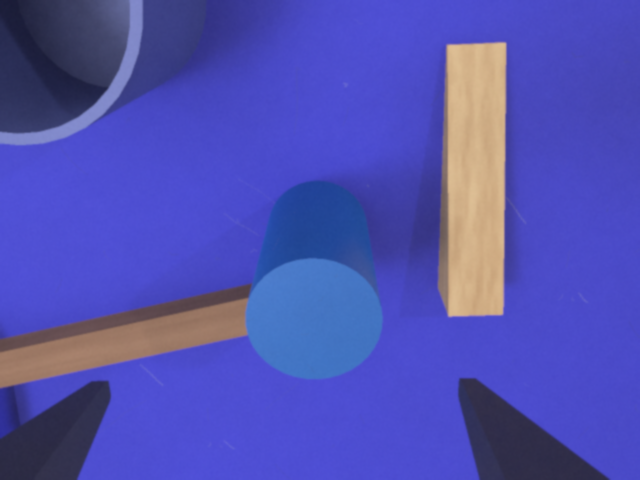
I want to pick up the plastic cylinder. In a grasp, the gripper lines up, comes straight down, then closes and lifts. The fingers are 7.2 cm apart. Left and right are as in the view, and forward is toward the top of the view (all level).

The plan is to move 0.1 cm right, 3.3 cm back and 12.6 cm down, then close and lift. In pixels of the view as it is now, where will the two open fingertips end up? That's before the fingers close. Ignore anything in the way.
(220, 273) and (393, 272)

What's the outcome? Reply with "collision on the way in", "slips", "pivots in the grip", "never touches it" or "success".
success

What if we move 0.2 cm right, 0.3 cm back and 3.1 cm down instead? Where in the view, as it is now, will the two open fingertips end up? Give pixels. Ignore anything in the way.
(159, 327) and (441, 324)

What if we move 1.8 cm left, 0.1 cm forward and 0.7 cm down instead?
(39, 364) and (370, 362)
